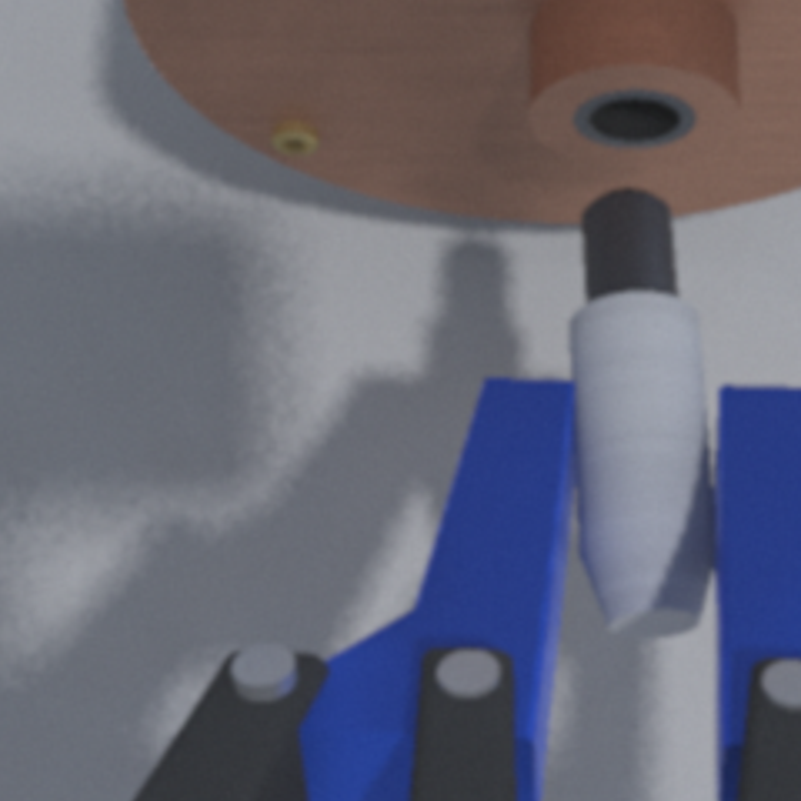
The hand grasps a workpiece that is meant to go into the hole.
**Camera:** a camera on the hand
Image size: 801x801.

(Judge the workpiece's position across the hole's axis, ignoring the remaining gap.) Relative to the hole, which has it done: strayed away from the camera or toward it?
toward
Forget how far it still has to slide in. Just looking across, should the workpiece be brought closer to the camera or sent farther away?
farther away
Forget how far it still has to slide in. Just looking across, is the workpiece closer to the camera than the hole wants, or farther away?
closer
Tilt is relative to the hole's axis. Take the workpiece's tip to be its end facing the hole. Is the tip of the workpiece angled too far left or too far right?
Too far left
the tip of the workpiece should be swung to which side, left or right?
right
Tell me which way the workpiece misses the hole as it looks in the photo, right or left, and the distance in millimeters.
Left, 1 millimeter
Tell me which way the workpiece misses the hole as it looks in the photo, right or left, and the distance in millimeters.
Left, 1 millimeter
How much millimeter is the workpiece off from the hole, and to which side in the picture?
1 mm to the left
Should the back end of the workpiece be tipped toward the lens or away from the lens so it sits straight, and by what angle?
Away from the lens, 7°
